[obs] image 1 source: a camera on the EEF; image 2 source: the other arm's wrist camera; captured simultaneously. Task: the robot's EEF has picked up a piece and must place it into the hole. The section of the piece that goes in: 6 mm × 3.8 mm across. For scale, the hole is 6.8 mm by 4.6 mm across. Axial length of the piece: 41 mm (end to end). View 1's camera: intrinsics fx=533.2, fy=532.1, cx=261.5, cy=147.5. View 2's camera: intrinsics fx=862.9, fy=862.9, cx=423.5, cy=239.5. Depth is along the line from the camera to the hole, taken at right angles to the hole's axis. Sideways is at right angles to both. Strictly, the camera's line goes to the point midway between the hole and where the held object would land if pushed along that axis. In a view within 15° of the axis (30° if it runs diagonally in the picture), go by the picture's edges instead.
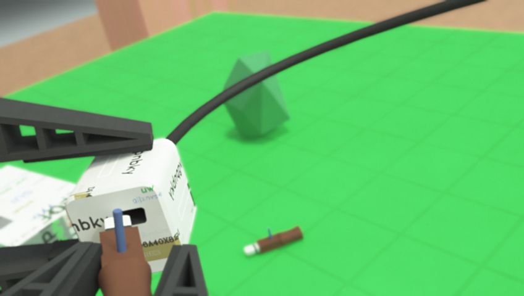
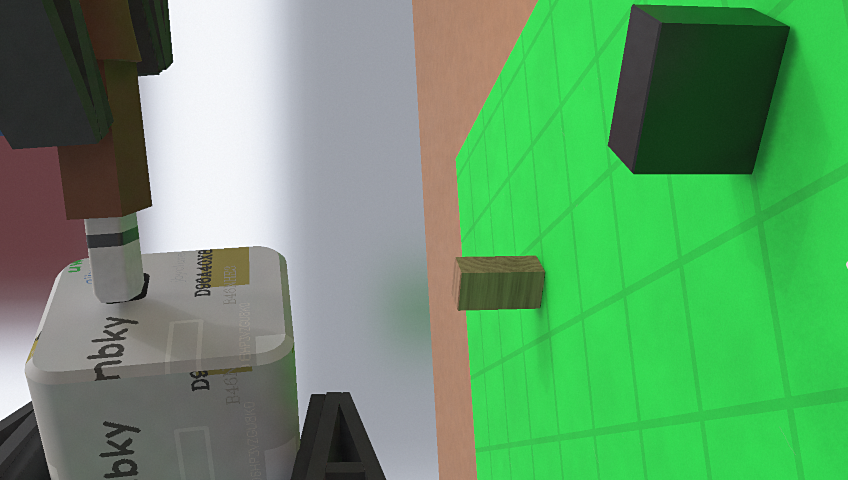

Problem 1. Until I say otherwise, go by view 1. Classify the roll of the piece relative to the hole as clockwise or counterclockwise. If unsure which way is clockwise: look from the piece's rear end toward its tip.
clockwise
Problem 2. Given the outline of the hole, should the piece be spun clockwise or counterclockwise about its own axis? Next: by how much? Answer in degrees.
13.6 degrees counterclockwise
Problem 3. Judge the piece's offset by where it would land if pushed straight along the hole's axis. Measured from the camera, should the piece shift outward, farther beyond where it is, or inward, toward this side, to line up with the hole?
Inward
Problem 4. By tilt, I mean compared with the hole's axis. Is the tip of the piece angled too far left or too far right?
Too far left
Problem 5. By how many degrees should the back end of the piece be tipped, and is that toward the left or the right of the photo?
14.3°, toward the left.
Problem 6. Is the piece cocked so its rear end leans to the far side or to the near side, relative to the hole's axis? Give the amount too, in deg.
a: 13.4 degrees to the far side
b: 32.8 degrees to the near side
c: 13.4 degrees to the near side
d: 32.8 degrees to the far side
c
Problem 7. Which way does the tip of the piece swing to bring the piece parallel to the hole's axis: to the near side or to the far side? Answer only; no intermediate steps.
near side
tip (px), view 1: (117, 222)
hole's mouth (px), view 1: (133, 217)
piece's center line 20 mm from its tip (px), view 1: (123, 264)
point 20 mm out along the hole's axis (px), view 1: (111, 268)
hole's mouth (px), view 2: (127, 287)
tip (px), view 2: (121, 297)
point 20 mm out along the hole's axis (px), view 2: (100, 122)
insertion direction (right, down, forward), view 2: [-0.02, 0.88, 0.48]
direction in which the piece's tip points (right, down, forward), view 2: [0.06, 0.98, 0.17]
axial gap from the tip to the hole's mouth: 1.0 mm
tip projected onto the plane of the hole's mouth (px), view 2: (123, 305)
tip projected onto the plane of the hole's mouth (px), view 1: (118, 219)
